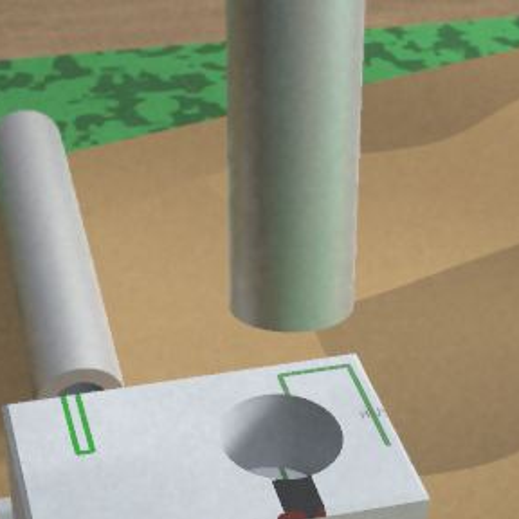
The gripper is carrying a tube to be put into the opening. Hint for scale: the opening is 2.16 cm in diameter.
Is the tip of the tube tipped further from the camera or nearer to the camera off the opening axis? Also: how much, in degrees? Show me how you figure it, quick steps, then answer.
If it were straight, the tube would be seen about 52° from end-on
It's seen about 65° from end-on
Its top leans 65 - 52 = 13° further from the camera, so its tip points nearer to the camera
Answer: nearer, 13 degrees

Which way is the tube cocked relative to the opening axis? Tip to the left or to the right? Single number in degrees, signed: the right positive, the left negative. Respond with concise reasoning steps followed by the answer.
Tip at [291, 305]
30 mm back along its center line: [293, 119]
If it were straight, that would be at [305, 139]
The difference has a component of 14.0 px to the left
At about 6.92 px/mm, that's 14.0 / 6.92 = 2.0 mm
Its top leans asin(2.0 / 30) = 4° that way, so its tip points to the right
Answer: 4

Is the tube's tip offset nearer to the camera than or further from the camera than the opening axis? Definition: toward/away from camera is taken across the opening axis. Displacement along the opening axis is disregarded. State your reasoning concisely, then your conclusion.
Tip at [291, 305], opening at [280, 435]
Gap along the axis ≈ 29.4 mm
Pushed straight in, it lands at [279, 439]
Its miss has a component of 4.6 px nearer to the camera
Scale that way ≈ 3.97 px/mm
Offset = 4.6 / 3.97 = 1.2 mm
Answer: nearer

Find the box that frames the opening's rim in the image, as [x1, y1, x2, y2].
[218, 394, 343, 479]

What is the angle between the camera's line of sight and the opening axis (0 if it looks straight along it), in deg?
47 degrees

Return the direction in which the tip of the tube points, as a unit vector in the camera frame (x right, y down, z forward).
[0.04, 0.87, 0.50]
